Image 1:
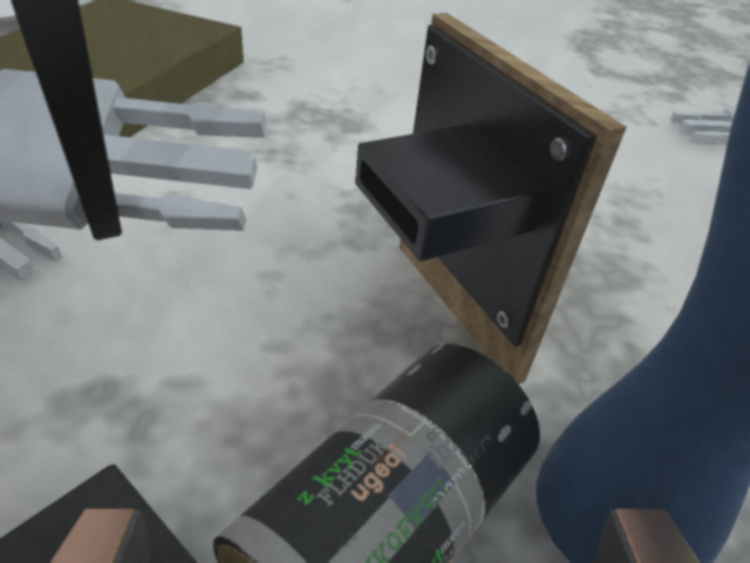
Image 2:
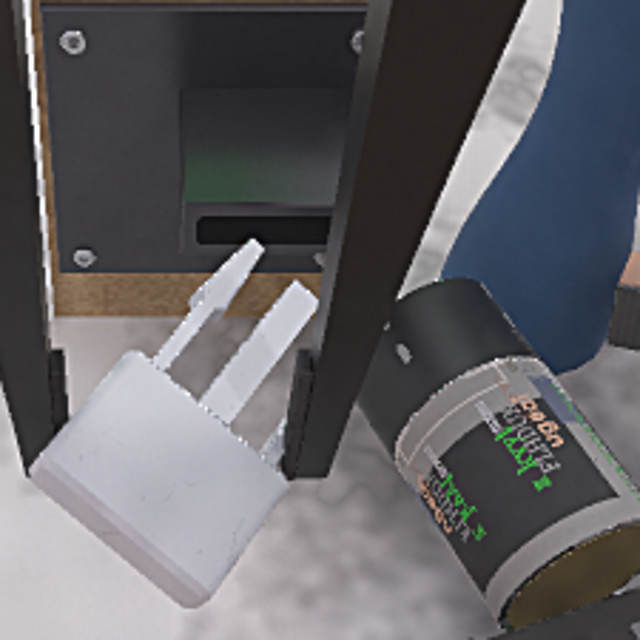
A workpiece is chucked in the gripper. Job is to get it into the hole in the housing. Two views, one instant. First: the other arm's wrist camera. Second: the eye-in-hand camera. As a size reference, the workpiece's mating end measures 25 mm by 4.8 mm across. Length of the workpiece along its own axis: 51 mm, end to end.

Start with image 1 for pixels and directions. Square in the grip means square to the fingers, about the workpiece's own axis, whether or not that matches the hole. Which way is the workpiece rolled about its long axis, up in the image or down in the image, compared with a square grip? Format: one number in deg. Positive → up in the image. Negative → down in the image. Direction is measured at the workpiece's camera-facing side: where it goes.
-25
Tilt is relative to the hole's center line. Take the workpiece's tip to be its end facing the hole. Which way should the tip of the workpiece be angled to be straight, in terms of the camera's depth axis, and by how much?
Away from the camera, 28°
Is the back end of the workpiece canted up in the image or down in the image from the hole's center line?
Up
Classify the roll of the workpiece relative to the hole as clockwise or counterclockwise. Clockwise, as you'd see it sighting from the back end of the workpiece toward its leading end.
Clockwise
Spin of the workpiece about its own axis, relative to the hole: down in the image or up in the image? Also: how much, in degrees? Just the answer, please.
Down, 25°
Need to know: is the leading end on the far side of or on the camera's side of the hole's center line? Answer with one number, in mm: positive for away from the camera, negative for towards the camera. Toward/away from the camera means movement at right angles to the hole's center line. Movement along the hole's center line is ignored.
-8.9
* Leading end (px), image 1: (253, 170)
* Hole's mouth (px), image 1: (386, 199)
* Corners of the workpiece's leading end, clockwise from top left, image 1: (263, 111), (267, 128), (243, 232), (238, 218)
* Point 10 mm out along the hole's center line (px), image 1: (344, 209)
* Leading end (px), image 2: (302, 297)
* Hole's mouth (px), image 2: (273, 230)
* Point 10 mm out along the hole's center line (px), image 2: (277, 272)
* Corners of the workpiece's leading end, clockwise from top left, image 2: (252, 237), (367, 339), (350, 354), (237, 254)
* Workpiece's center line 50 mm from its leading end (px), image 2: (117, 536)
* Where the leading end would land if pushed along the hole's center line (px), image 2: (289, 163)
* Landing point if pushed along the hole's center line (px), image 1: (396, 145)
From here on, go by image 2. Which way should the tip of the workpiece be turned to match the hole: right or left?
Left
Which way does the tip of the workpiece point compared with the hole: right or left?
Right
